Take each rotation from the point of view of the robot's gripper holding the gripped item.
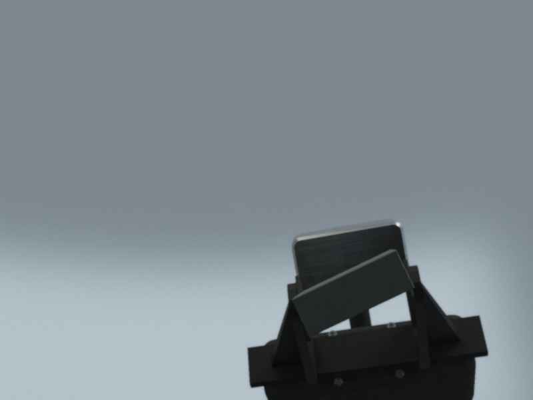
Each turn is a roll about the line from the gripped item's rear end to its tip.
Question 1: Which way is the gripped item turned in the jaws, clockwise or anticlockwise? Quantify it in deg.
clockwise, 17 degrees

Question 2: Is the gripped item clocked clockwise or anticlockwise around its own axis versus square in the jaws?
clockwise
